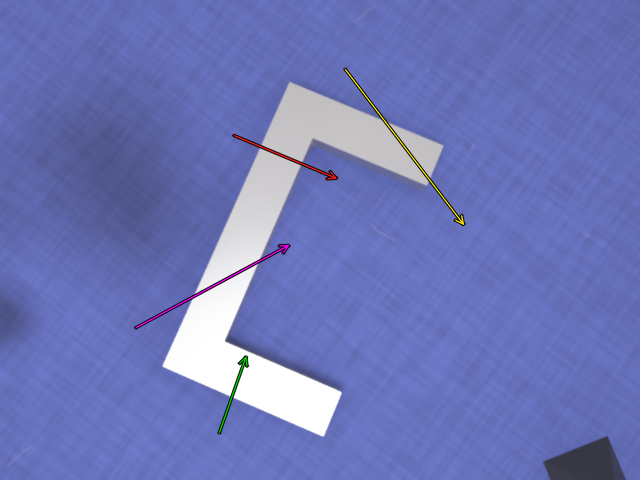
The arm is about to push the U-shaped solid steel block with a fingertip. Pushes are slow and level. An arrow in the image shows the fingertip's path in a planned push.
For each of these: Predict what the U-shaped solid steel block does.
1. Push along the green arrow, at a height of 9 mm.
It slides along with almost no turn.
